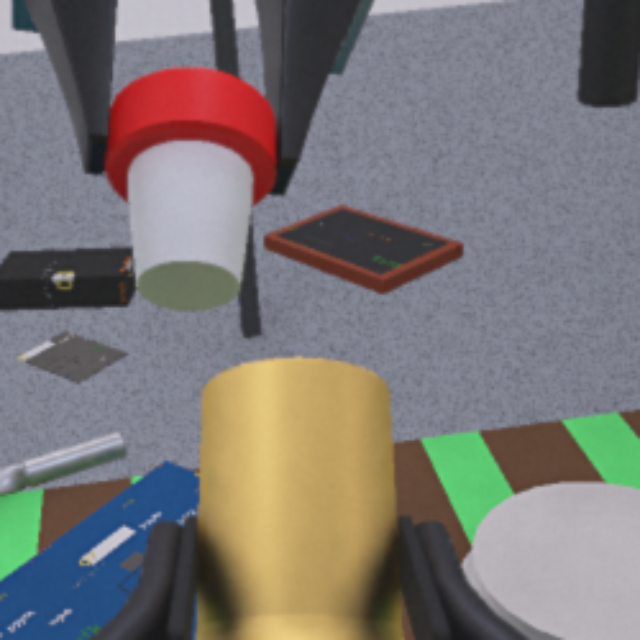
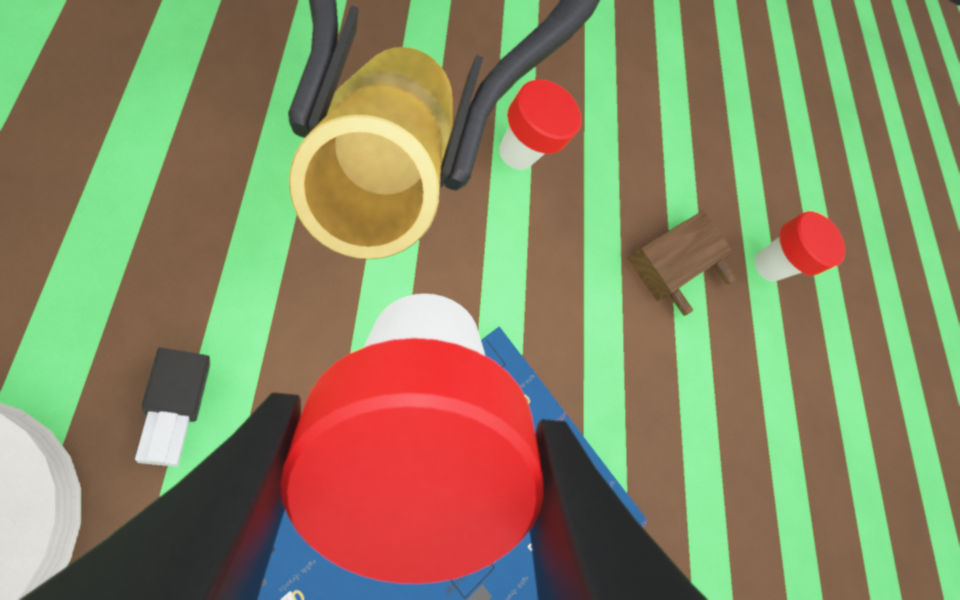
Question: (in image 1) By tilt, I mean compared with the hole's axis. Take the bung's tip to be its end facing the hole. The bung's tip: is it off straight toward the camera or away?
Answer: Toward, by 1.5°.
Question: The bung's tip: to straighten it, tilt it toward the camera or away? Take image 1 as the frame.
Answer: Away, by 1.5°.
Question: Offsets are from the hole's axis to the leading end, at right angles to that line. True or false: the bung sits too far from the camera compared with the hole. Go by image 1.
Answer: True
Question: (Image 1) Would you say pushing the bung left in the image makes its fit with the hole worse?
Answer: Yes
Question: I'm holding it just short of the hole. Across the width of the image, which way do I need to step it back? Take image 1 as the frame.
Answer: To the right.
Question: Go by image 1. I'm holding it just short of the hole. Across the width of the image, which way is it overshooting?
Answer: To the left.
